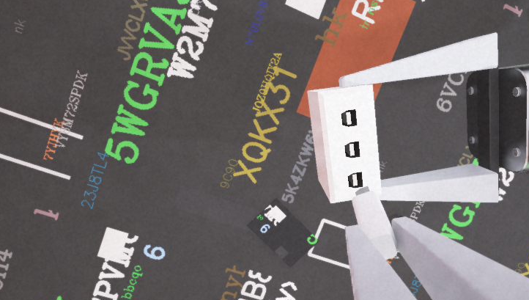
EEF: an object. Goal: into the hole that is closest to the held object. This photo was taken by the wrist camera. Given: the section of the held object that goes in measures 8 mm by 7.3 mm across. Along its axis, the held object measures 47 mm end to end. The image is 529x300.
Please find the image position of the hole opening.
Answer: (355, 180)
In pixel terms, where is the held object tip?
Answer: (363, 194)
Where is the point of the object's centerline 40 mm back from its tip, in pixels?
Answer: (378, 237)
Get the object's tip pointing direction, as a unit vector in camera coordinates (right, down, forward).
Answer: [-0.01, -0.33, 0.94]
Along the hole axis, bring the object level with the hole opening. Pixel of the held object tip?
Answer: (357, 187)
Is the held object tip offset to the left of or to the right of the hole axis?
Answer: Right
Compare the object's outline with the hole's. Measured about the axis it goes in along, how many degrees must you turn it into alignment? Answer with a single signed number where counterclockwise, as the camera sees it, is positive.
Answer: -14 degrees
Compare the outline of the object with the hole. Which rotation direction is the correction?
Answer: Clockwise
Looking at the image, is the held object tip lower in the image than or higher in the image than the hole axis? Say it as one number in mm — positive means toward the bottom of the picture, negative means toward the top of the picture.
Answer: 4.3
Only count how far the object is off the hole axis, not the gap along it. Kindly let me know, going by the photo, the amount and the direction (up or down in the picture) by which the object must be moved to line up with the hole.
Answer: Up, 4.3 mm
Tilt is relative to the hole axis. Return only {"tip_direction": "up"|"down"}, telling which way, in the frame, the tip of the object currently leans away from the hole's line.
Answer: {"tip_direction": "up"}
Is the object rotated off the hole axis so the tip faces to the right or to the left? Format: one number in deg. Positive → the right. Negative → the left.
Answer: 6
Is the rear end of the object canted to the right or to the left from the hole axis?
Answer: Left
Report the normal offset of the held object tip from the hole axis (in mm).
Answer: 4.5 mm
